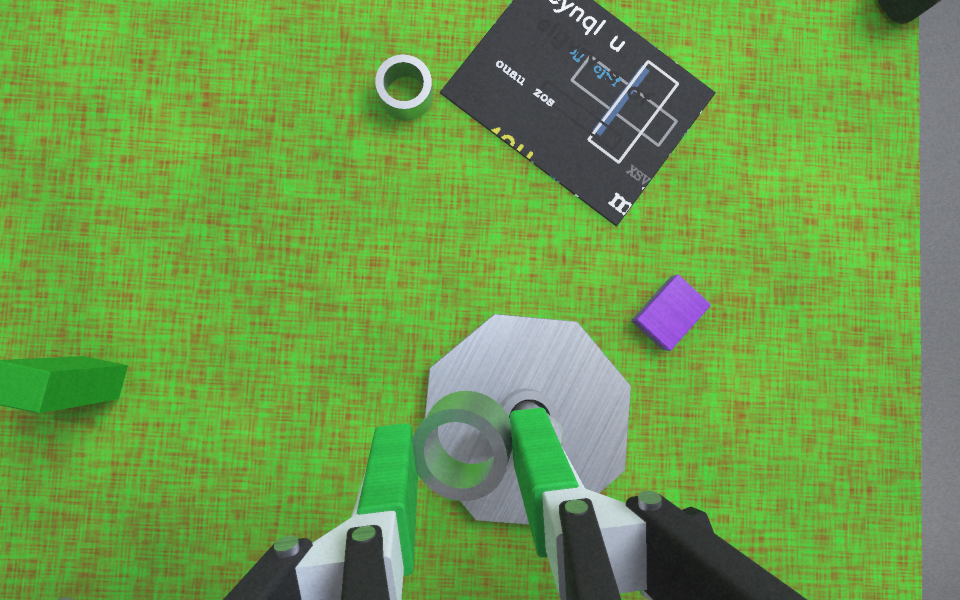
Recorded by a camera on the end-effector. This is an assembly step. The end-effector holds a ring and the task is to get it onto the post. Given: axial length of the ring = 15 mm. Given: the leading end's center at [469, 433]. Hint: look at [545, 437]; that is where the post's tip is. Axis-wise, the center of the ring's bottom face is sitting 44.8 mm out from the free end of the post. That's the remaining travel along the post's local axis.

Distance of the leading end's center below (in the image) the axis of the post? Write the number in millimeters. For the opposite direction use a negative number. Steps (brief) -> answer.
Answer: Leading end at [469, 433], post at [545, 437]
Gap along the axis ≈ 44.8 mm
Pushed straight on, it lands at [465, 413]
Its miss has a component of 24.2 px up in the image
Scale that way ≈ 2.65 px/mm
Offset = 24.2 / 2.65 = 9.1 mm
So: -9.1

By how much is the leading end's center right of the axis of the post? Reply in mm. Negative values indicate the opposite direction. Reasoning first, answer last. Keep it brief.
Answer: Leading end at [469, 433], post at [545, 437]
Gap along the axis ≈ 44.8 mm
Pushed straight on, it lands at [465, 413]
Its miss has a component of 79.5 px left
Scale that way ≈ 2.61 px/mm
Offset = 79.5 / 2.61 = 30.5 mm
So: -30.5

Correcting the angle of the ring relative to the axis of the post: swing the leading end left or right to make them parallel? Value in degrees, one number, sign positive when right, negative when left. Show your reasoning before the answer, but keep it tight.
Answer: Leading end at [469, 433]
10 mm back along its center line: [462, 448]
If it were straight, that would be at [470, 439]
The difference has a component of 8.3 px left
At about 3.53 px/mm, that's 8.3 / 3.53 = 2.4 mm
Its rear end leans asin(2.4 / 10) = 14° that way, so its leading end points right
So: -14

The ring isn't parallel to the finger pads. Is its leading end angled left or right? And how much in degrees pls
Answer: 15° right

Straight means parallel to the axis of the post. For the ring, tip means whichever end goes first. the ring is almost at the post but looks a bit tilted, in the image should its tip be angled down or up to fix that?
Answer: its tip should be angled down.

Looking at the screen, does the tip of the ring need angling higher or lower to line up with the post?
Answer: Lower
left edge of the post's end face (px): [528, 437]
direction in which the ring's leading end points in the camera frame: [0.19, -0.19, 0.96]
